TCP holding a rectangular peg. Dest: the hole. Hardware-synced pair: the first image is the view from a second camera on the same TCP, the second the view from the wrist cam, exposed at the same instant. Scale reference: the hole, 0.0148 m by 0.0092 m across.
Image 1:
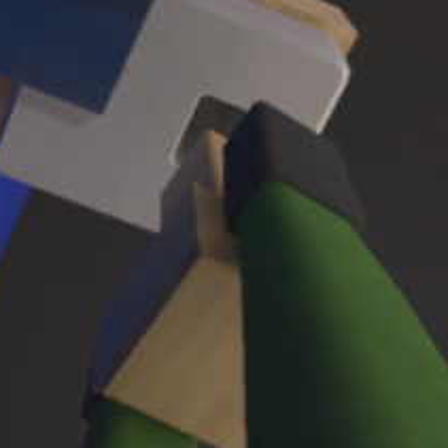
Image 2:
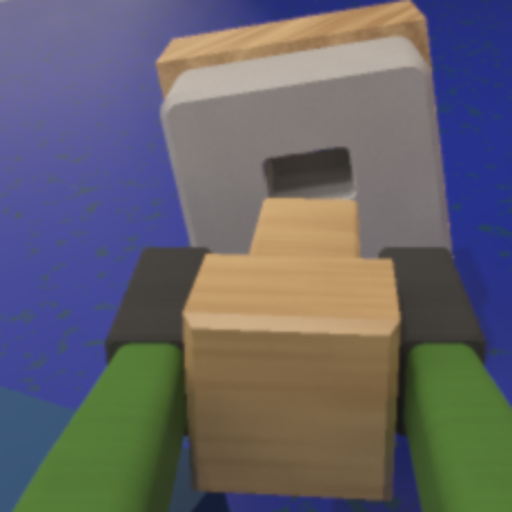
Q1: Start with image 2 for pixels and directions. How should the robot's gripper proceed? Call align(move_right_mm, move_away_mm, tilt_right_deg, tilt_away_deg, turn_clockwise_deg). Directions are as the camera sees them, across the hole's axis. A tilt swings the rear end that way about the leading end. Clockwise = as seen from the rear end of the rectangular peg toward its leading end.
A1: align(0.2, -0.8, 4, 3, -10)
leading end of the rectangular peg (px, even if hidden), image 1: (204,173)
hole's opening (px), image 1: (208,137)
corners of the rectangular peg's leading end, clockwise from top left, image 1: (207,132), (242,153), (201,212), (166,193)
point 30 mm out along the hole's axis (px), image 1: (206,225)
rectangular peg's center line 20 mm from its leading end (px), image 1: (212,238)
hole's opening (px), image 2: (309,178)
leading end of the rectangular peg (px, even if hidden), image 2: (310,222)
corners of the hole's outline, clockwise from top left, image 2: (262,160), (348,147), (356,196), (271,209)
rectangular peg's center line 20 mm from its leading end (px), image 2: (303,288)
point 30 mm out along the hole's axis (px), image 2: (313,268)
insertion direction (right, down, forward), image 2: [0.00, -0.31, 0.95]
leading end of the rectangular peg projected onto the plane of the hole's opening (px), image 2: (308,183)
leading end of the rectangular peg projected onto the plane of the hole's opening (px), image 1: (205,135)
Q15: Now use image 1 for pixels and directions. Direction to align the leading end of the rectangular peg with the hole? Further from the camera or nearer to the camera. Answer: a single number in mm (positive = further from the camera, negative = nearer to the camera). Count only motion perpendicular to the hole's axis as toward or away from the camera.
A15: 0.5
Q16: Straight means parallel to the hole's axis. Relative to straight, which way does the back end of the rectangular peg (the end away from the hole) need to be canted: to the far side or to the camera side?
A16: Far side
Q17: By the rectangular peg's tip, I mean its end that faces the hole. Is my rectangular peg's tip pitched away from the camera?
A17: Yes.
